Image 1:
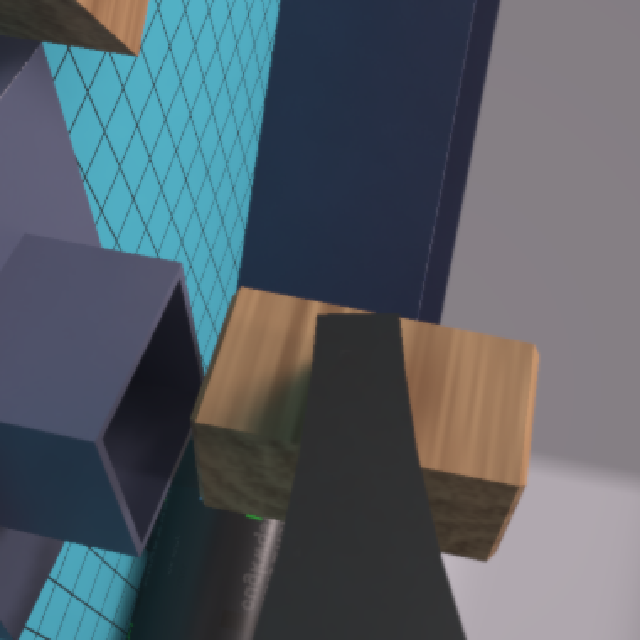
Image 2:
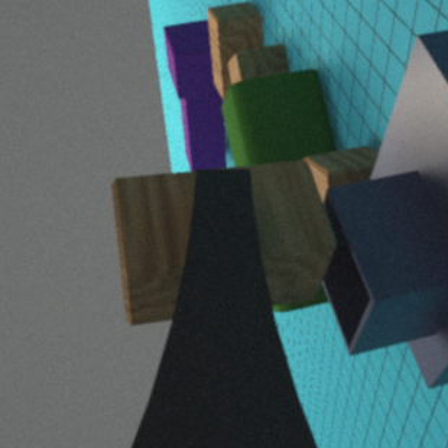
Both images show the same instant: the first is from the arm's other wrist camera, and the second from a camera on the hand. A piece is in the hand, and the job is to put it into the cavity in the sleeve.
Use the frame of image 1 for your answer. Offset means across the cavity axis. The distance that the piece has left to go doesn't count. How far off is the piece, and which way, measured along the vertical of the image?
3.4 mm toward the top
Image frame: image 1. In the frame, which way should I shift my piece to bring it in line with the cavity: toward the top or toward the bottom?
bottom
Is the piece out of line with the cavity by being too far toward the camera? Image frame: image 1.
No
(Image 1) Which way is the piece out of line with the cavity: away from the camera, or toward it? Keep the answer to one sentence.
It is out of line away from the camera.
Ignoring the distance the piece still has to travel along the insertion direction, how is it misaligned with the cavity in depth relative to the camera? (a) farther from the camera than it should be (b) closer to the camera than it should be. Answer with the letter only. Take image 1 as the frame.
a
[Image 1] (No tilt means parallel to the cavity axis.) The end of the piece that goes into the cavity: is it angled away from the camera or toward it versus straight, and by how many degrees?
Toward the camera, 6°
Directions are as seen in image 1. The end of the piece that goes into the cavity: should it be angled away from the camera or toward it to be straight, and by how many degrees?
Away from the camera, 6°
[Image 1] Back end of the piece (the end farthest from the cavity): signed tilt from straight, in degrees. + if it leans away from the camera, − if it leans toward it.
6°
